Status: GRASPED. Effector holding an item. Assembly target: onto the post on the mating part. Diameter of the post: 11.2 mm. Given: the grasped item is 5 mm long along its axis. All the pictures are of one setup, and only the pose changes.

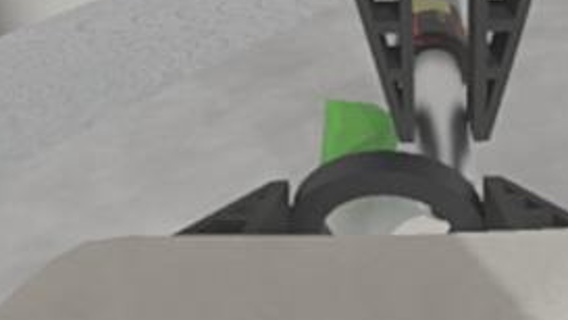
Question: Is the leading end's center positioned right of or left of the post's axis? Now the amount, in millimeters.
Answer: Left, 10.7 mm
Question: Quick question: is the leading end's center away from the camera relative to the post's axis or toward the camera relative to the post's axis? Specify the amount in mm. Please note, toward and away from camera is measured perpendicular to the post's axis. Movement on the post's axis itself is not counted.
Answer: Toward, 2.2 mm
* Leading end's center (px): (387, 216)

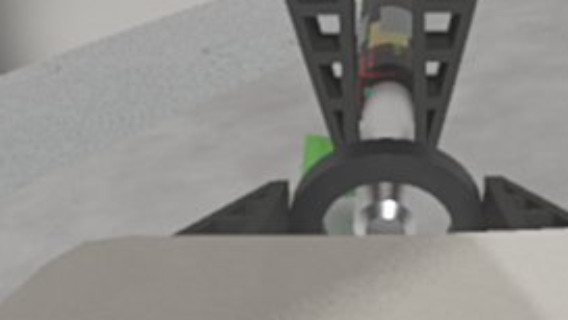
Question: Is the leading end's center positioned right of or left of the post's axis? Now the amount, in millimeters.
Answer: Right, 0.3 mm
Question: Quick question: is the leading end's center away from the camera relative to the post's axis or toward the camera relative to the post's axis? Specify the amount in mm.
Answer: Toward, 6.2 mm
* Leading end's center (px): (387, 216)

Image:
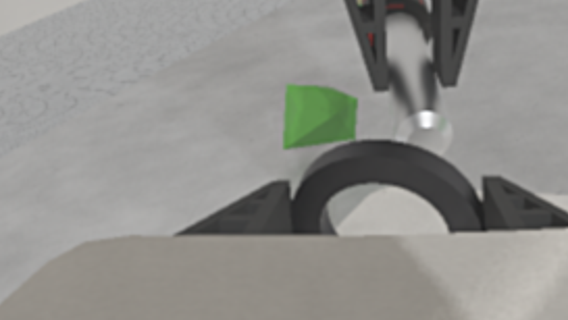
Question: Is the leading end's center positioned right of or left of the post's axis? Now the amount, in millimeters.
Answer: Left, 8.8 mm
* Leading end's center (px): (389, 216)

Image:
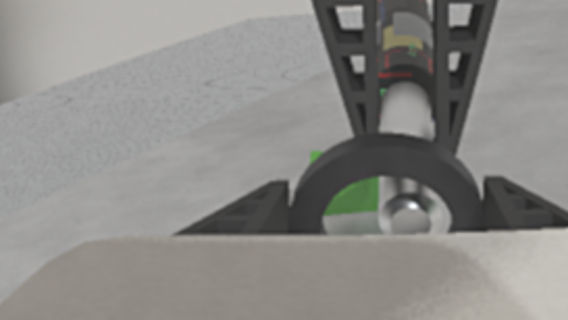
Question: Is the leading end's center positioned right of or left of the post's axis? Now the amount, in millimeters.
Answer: Left, 4.1 mm
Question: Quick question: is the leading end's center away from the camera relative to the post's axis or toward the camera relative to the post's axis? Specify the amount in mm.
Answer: Toward, 3.8 mm
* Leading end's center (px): (387, 216)
